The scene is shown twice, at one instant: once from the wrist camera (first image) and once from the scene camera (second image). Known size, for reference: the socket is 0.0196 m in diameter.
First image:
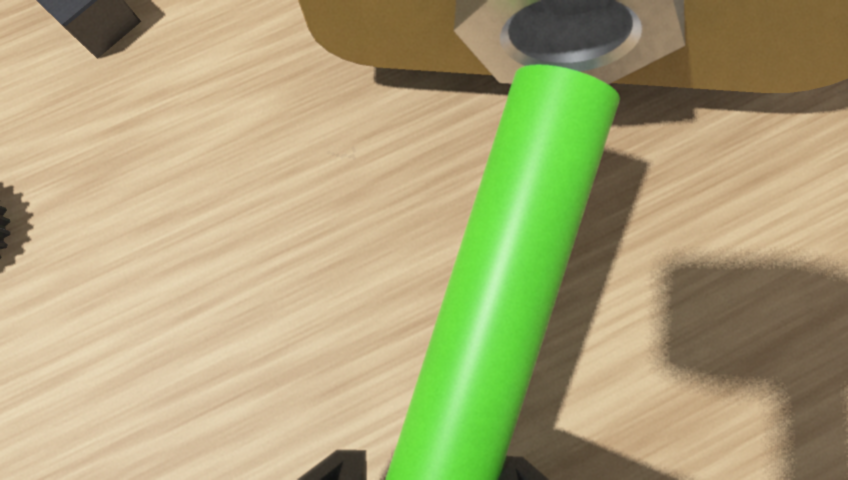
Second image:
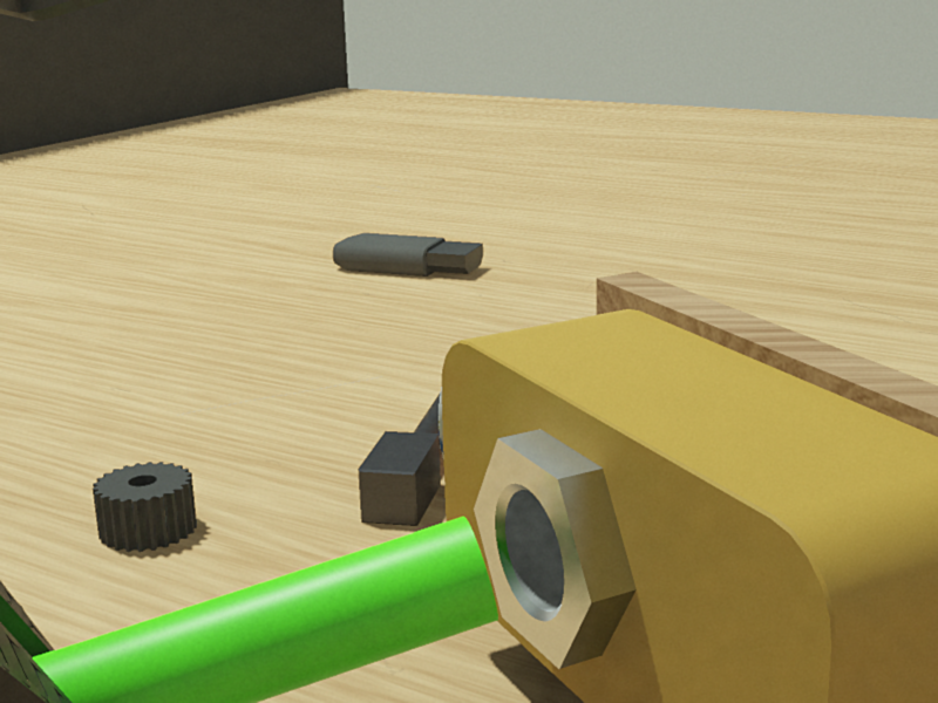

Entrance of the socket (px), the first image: (568, 37)
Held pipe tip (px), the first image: (566, 87)
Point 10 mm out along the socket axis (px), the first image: (567, 94)
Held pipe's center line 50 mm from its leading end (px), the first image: (470, 386)
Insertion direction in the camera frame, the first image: [0.08, -0.97, 0.22]
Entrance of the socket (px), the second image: (528, 552)
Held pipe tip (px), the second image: (480, 568)
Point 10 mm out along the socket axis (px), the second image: (471, 567)
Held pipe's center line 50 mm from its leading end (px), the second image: (164, 673)
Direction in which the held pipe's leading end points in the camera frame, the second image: [0.95, -0.29, 0.14]
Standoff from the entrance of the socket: 9 mm
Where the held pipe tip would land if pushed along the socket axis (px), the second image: (527, 555)
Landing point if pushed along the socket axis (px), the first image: (567, 39)
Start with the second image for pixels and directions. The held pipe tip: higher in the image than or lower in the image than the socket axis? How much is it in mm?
0 mm
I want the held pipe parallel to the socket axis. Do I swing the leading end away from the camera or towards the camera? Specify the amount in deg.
Away, 18 degrees
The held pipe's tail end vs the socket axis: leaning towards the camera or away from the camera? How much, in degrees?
Away, 18 degrees
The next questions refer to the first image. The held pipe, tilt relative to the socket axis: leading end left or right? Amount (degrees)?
Right, 16 degrees
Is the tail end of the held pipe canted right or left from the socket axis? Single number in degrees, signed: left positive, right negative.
+16
